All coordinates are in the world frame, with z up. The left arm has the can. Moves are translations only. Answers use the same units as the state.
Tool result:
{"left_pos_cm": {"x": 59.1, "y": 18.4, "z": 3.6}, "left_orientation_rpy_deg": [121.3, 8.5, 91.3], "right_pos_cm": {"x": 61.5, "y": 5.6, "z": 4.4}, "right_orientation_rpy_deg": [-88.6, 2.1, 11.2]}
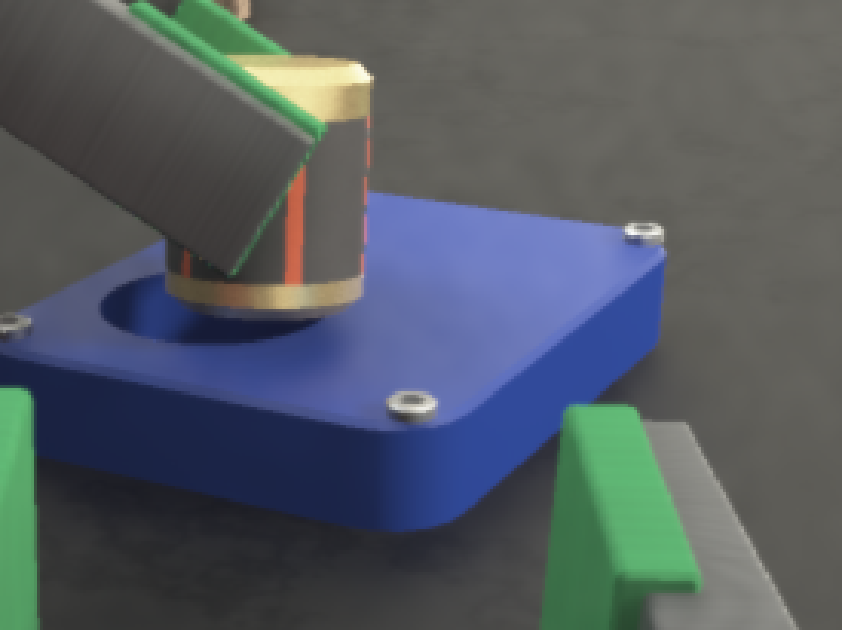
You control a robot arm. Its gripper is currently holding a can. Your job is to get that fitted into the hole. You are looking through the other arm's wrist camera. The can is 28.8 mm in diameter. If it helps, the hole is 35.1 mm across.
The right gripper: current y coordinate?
5.6
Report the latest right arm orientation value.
[-88.6, 2.1, 11.2]
